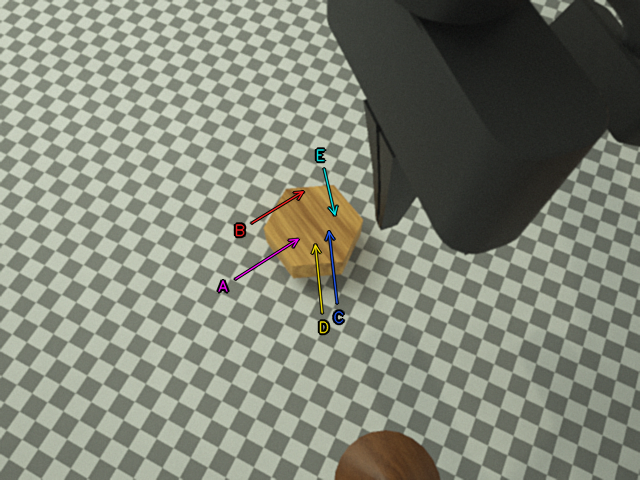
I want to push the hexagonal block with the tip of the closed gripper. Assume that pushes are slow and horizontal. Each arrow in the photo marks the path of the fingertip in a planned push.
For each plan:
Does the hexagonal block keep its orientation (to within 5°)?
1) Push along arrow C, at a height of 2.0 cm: No
